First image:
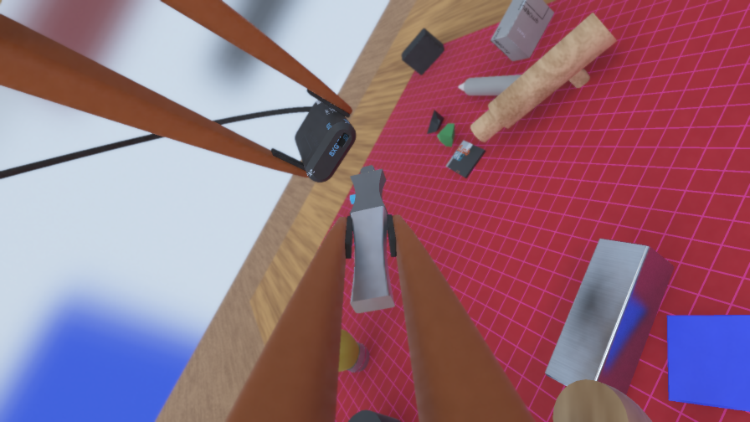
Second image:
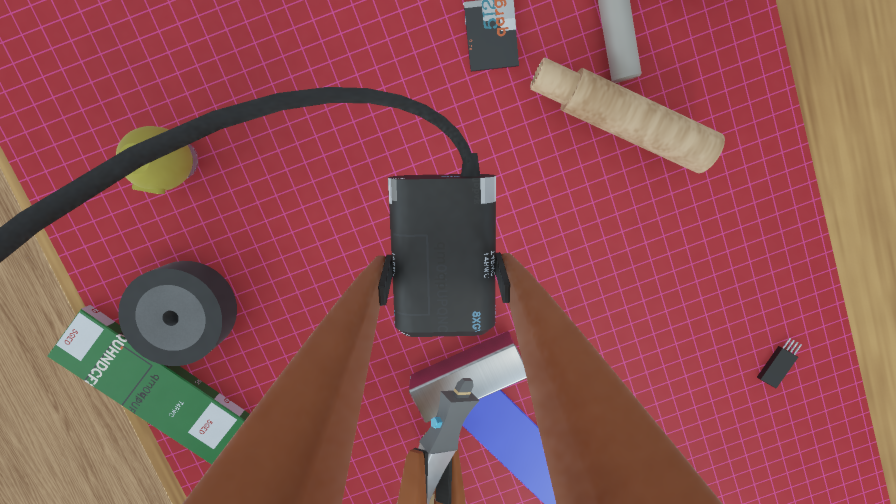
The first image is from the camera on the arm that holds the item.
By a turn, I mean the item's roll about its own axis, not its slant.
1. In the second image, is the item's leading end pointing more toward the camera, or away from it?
toward
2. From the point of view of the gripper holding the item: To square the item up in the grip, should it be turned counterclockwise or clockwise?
clockwise
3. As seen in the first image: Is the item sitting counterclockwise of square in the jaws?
yes
